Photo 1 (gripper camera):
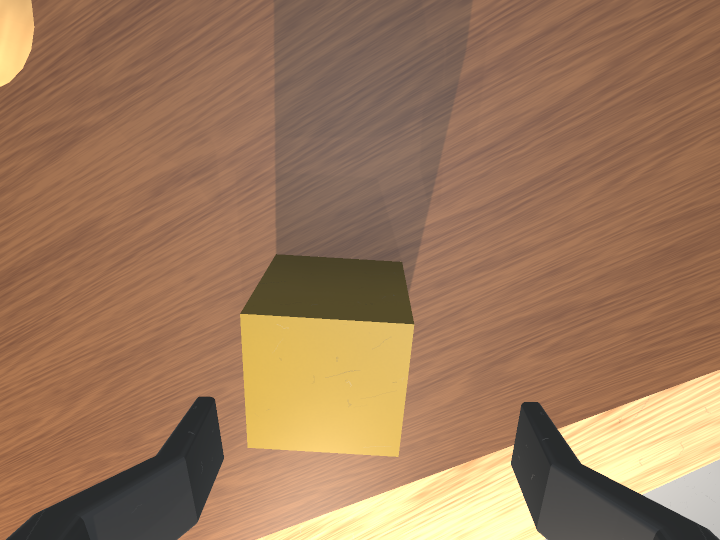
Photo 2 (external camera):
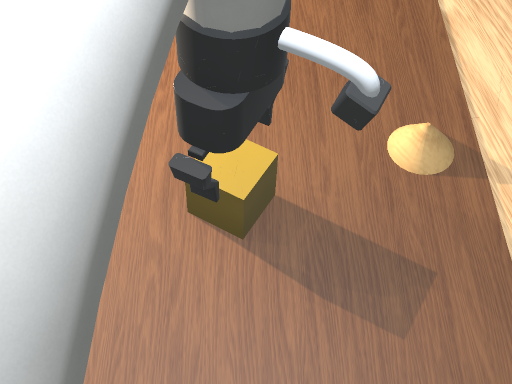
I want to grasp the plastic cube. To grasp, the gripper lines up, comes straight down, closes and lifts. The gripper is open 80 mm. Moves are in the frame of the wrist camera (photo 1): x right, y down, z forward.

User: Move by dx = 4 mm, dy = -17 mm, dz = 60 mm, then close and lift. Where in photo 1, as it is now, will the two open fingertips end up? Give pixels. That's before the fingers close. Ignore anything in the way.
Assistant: (277, 333) and (472, 335)

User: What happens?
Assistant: A finger hits the plastic cube on the way in.

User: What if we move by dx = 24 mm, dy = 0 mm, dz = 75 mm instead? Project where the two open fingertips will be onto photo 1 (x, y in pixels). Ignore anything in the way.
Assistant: (328, 367) and (508, 369)

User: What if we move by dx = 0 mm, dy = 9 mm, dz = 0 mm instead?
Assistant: (219, 464) and (515, 470)

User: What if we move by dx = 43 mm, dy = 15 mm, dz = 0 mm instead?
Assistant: (377, 485) and (675, 491)

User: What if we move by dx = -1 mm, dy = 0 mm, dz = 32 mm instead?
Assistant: (248, 395) and (479, 399)
